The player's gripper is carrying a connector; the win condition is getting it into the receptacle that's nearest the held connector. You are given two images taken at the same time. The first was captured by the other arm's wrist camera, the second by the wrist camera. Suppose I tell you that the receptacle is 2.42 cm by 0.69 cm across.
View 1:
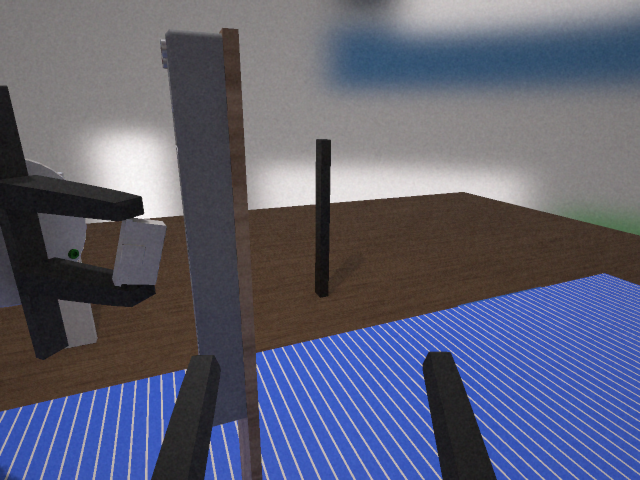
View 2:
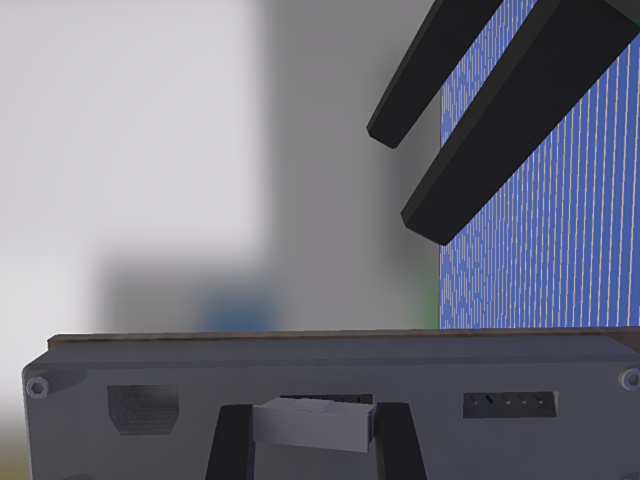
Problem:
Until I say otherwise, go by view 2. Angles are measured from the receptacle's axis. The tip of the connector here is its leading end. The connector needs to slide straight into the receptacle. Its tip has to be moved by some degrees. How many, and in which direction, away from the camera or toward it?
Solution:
15 degrees, toward the camera.

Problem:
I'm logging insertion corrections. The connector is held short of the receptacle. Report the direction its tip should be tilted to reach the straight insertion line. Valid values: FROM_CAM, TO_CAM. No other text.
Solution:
TO_CAM

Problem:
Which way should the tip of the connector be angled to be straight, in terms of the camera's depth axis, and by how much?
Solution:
Toward the camera, 15°

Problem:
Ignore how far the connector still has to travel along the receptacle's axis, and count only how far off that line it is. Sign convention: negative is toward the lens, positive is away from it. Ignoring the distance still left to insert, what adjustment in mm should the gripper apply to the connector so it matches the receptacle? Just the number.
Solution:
3

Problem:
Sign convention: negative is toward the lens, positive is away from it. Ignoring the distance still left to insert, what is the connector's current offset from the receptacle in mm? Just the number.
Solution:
-3

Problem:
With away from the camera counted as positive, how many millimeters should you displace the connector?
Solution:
3 mm

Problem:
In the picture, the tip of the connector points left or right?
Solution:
right

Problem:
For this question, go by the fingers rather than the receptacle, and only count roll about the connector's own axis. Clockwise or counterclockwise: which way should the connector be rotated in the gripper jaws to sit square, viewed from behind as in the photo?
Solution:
Counterclockwise
